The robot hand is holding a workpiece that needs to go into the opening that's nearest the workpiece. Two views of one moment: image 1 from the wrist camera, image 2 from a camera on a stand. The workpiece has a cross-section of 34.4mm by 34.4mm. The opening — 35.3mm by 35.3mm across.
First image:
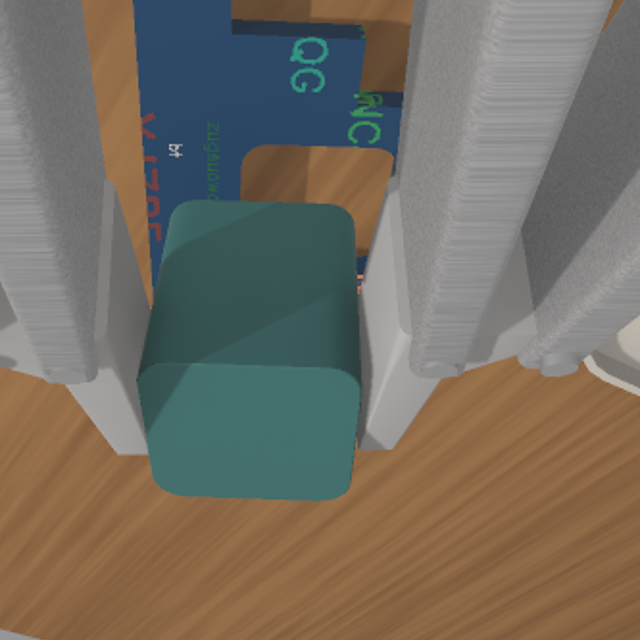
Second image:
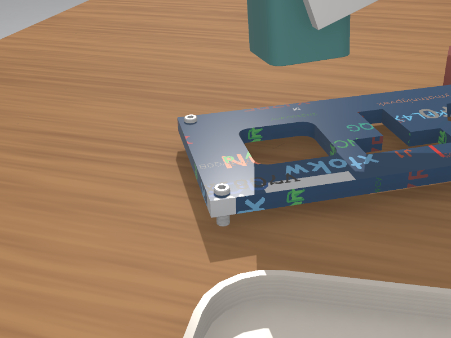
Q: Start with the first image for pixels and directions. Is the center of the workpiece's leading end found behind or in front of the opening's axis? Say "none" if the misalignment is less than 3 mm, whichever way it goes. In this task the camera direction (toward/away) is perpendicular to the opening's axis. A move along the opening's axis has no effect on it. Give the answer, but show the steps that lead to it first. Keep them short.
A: The first image: leading end at (262, 274), opening at (315, 214)
The second image: leading end at (298, 52), opening at (286, 141)
Let g be the gap along the axis, d the offset away from the first image's camera, and s the offset to the right in the first image
s ≈ -12.1 mm
In the first image it looks 10.2 mm out along the axis: 0.57 g + 0.82 d + 0.04 s = 10.2
In the second image it looks 37.5 mm out along the axis: 0.9 g - 0.19 d - 0.39 s = 37.5
Solving: g = 34.2 mm, d = -10.7 mm
Answer: In front

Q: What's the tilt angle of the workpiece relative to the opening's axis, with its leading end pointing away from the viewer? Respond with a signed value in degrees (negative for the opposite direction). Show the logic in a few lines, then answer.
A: If it were straight, the workpiece would be seen about 39° from end-on
It's seen about 40° from end-on
Its tail end leans 40 - 39 = 1° away from the viewer, so its leading end points toward the viewer
Answer: -1

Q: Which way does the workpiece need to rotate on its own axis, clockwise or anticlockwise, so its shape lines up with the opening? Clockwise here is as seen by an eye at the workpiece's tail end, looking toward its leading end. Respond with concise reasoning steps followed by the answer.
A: Across its leading end, its midline runs from (175, 271) to (350, 277)
Matched to the opening, that would run from (175, 268) to (349, 280)
So it's rolled about 3° anticlockwise
Answer: Clockwise

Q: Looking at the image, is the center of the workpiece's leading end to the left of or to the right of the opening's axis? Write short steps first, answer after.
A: Leading end at (262, 274), opening at (315, 214)
Gap along the axis ≈ 34.1 mm
Pushed straight in, it lands at (259, 179)
Its miss has a component of 52.8 px to the left
Scale that way ≈ 4.35 px/mm
Offset = 52.8 / 4.35 = 12.1 mm
Answer: Left

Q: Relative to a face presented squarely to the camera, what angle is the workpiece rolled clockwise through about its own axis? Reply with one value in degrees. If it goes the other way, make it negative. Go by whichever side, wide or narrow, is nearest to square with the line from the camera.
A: -4

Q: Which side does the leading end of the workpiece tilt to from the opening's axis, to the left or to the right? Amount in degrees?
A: 4° right
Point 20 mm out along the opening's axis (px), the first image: (321, 267)
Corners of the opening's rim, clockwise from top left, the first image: (241, 143), (402, 149), (378, 275), (238, 272)
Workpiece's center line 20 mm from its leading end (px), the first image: (257, 346)
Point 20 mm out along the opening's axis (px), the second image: (287, 97)
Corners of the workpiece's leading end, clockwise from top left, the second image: (246, 48), (319, 38), (354, 55), (273, 67)
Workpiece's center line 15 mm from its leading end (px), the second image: (297, 15)
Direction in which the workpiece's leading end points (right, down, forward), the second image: [0.07, 0.90, 0.42]
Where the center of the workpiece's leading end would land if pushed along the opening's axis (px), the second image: (296, 126)

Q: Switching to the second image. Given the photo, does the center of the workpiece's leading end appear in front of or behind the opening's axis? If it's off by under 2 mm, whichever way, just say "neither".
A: Behind

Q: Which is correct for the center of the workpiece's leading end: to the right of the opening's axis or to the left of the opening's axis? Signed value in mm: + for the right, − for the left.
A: 4.1

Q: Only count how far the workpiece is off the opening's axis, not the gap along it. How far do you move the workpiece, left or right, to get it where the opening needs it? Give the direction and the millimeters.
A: 4.1 mm left
